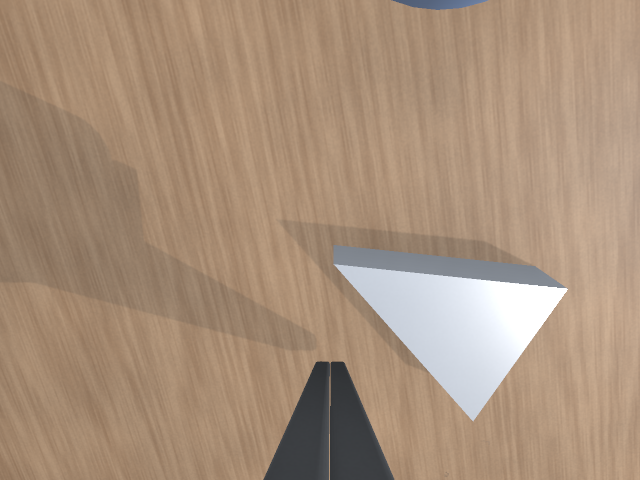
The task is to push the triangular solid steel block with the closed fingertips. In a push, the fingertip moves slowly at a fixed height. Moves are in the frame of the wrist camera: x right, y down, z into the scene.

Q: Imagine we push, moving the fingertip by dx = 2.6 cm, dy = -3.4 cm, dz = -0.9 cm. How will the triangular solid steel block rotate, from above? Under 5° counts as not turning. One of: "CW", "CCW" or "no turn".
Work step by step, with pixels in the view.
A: The push goes from (330, 367) to (424, 253).
In the view, it goes mostly up.
The center of mass is at (449, 313).
The push's line passes left of the center of mass.
Pushing up, left of the center of mass, turns it clockwise.
Answer: CW

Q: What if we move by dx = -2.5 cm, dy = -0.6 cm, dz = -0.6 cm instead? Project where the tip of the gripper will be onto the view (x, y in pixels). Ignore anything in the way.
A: (244, 352)

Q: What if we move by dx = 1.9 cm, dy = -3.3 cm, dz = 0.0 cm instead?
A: (395, 255)
